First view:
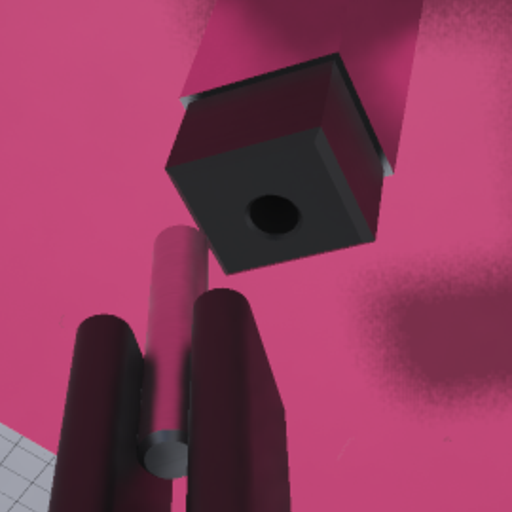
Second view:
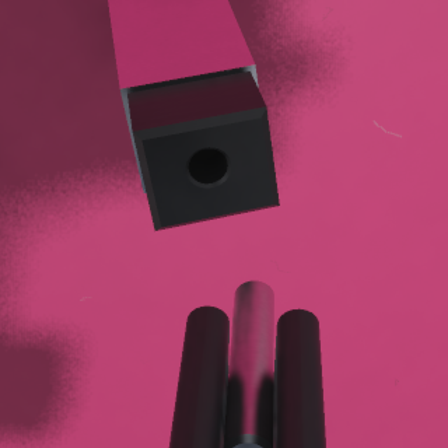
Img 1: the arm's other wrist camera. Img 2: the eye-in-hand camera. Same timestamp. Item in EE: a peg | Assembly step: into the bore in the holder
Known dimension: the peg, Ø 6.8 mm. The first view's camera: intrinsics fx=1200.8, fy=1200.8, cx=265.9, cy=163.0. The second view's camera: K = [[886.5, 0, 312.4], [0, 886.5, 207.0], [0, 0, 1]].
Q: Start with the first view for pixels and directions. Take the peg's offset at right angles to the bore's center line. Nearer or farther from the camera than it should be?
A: nearer
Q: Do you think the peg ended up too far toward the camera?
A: Yes
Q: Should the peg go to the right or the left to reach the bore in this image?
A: The right
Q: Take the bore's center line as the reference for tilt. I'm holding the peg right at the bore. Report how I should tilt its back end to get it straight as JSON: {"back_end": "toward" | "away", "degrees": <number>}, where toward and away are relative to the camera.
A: {"back_end": "away", "degrees": 7}
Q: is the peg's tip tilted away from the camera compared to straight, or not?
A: yes
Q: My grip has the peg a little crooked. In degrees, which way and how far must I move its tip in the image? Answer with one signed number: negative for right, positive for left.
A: -9°
